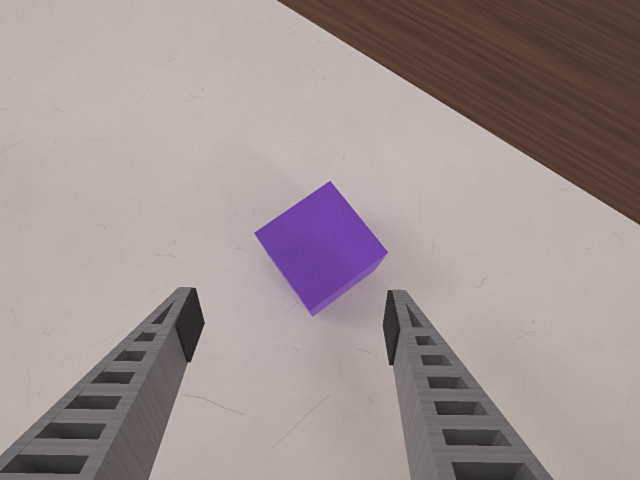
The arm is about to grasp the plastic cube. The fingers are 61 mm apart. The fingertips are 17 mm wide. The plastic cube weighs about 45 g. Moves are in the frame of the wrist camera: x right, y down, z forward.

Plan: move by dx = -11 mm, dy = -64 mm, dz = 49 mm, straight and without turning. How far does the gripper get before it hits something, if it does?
About 22 mm

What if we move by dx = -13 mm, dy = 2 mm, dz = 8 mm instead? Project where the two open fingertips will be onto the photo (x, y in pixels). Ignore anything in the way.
[172, 308] and [343, 310]

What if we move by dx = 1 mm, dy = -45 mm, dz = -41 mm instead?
[143, 132] and [423, 134]

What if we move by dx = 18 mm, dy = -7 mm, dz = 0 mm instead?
[254, 285] and [438, 287]

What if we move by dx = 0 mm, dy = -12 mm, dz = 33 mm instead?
[226, 264] and [370, 265]

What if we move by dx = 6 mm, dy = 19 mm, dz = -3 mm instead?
[215, 366] and [403, 369]

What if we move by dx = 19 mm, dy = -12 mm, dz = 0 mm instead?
[259, 270] and [443, 272]
